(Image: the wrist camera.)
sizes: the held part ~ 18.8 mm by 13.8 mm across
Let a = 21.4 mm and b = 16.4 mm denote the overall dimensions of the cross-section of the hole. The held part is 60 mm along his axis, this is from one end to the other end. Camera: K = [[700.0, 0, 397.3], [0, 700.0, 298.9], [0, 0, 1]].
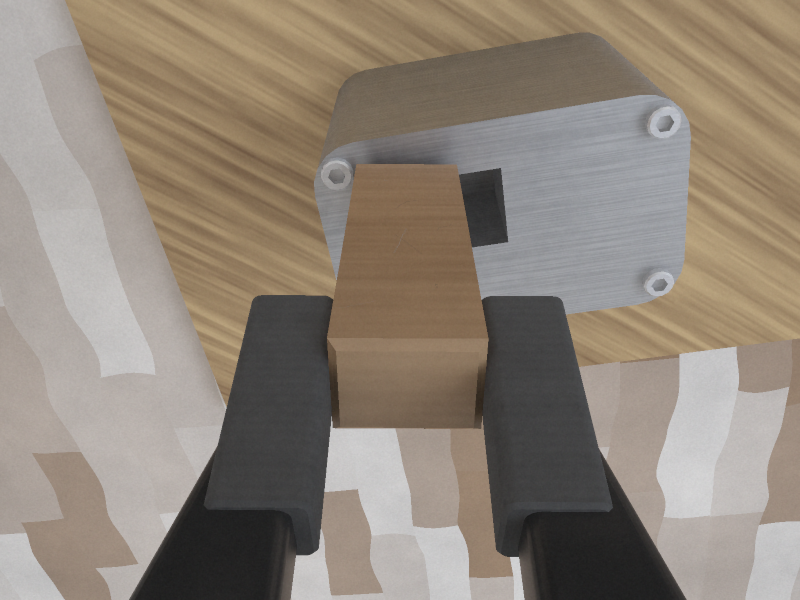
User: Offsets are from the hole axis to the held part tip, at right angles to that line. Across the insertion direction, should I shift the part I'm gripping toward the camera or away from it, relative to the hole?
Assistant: I should shift it away from the camera.
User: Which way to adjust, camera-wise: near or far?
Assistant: Far.
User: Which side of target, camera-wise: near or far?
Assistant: Near.
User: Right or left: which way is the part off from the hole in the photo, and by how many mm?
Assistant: Left, 8.6 mm
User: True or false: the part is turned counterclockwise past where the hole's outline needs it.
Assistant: False
